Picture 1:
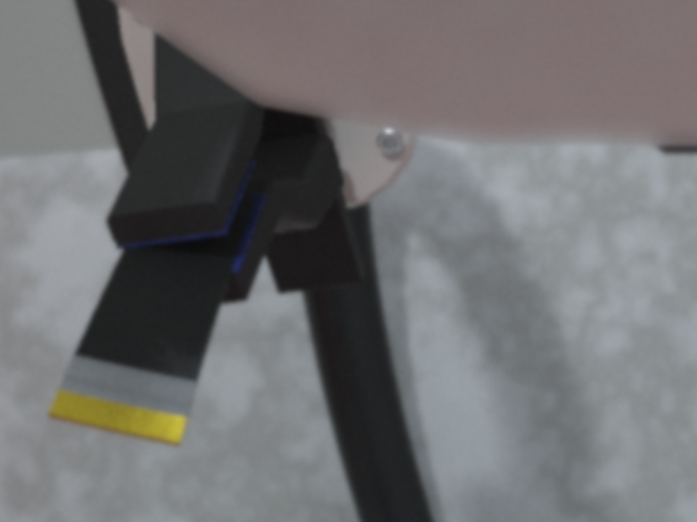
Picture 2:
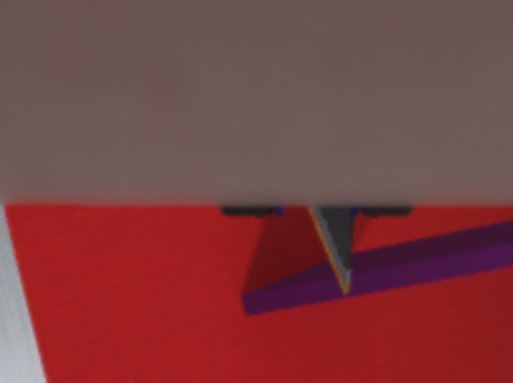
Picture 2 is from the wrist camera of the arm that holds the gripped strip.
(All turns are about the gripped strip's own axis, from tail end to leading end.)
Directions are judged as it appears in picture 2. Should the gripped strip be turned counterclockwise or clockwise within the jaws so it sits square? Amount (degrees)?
22° clockwise

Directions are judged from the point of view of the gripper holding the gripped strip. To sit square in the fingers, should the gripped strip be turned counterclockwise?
No

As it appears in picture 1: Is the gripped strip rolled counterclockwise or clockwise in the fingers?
Clockwise
